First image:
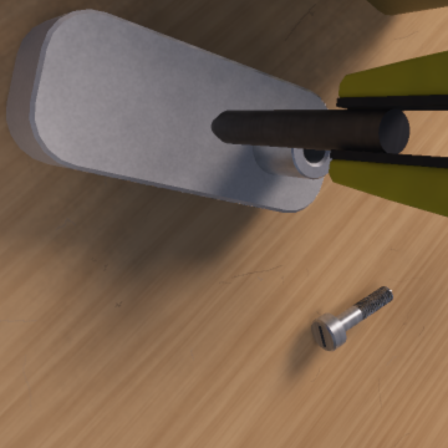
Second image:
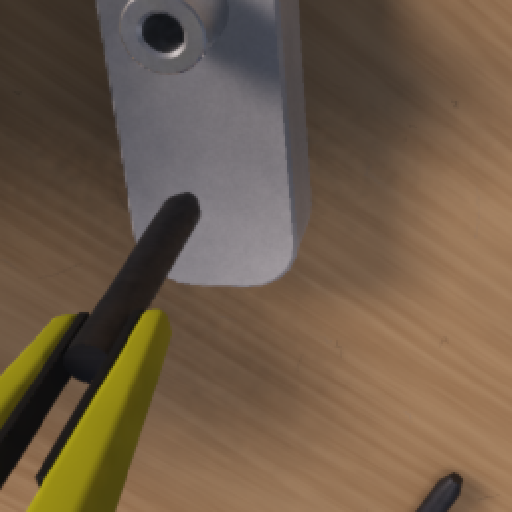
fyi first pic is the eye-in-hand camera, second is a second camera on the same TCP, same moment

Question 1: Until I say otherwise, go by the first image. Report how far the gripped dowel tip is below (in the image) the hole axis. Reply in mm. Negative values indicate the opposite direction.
-3.8
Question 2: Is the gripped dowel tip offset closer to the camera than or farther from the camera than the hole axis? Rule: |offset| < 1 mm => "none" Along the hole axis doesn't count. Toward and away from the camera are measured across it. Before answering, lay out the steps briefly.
The first image: leading end at (218, 126), hole at (316, 149)
The second image: leading end at (188, 201), hole at (161, 34)
Let g be the gap along the axis, d the offset away from the first image's camera, and s the offset downward in the first image
s ≈ -3.8 mm
In the first image it looks -20.2 mm out along the axis: 0.65 g + 0.76 d + 0.01 s = -20.2
In the second image it looks 19.1 mm out along the axis: 0.44 g - 0.5 d - 0.75 s = 19.1
Solving: g = 3.4 mm, d = -29.5 mm
Answer: closer
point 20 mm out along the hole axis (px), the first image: (376, 153)
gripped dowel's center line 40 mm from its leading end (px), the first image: (354, 130)
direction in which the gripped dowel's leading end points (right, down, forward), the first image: [-0.62, -0.12, 0.77]
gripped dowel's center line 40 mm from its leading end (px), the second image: (109, 328)
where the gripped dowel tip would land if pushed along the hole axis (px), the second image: (193, 191)
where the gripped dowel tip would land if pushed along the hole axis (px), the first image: (209, 126)
